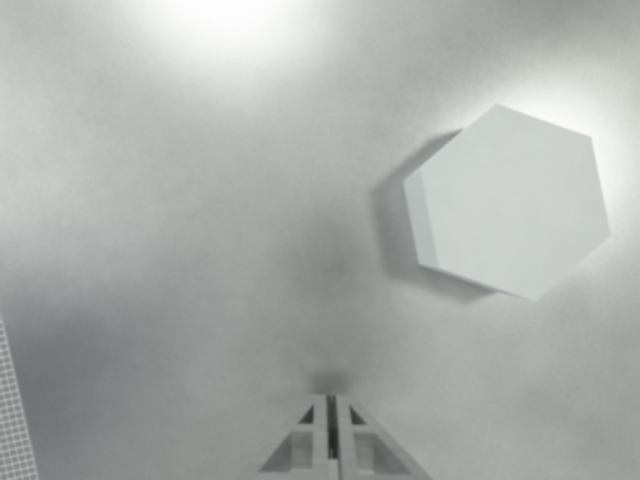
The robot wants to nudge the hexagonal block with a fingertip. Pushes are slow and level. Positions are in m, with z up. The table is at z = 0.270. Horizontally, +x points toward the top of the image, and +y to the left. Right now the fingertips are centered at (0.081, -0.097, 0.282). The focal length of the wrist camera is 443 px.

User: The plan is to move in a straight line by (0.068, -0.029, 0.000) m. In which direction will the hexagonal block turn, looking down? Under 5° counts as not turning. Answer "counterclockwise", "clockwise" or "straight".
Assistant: clockwise

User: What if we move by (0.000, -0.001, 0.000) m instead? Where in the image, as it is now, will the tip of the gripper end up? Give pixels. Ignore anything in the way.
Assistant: (335, 409)
